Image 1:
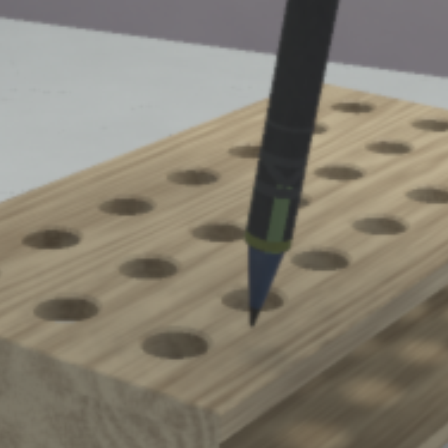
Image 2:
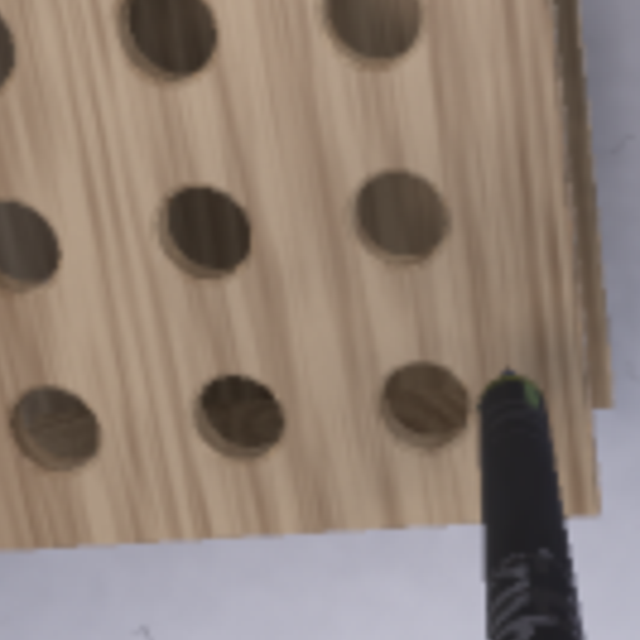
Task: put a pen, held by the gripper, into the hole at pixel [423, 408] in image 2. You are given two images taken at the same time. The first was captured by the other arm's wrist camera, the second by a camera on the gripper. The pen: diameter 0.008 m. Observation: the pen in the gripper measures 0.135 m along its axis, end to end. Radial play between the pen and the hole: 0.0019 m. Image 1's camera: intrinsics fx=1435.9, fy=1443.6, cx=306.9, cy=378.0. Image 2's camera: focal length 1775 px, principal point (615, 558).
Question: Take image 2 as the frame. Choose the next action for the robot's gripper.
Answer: Swing the pen's rear end 5.7° left and 5.7° away from the camera, pivoting on its leading end. Move the pen 8 mm left and 10 mm away from the camera. Then push it straight in.
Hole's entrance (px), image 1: (175, 342)
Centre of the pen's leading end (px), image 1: (251, 325)
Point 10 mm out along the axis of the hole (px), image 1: (175, 289)
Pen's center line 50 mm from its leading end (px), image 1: (305, 42)
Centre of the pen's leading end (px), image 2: (508, 371)
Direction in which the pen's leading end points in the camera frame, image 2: [-0.08, -0.37, 0.92]
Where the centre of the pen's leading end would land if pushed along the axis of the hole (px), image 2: (511, 359)
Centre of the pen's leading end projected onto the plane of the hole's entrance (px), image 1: (251, 348)
